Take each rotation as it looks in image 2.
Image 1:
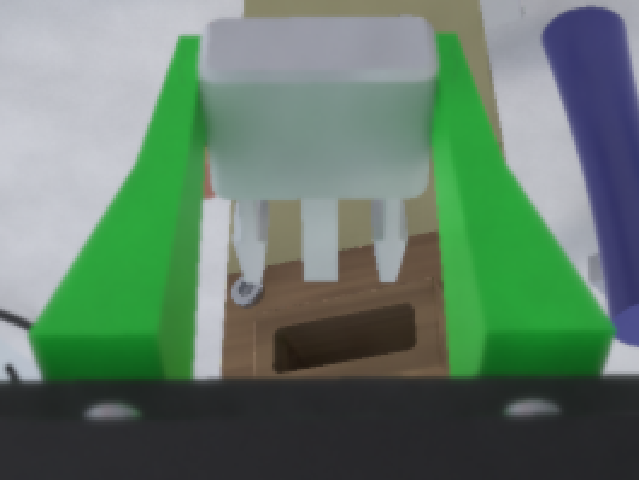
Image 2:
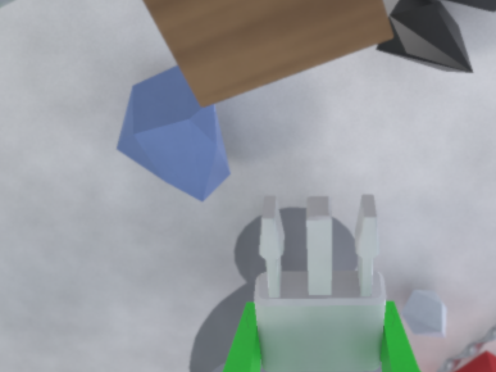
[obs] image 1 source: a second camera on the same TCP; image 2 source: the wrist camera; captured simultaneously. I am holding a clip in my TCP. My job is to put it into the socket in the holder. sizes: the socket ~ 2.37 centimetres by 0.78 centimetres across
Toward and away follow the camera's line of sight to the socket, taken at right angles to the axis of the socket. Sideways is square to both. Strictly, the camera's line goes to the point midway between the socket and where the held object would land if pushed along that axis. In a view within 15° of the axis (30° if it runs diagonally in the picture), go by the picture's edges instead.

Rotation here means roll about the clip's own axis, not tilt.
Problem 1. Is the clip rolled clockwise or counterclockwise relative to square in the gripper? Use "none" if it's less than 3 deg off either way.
none
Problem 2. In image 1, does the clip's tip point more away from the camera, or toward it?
Away
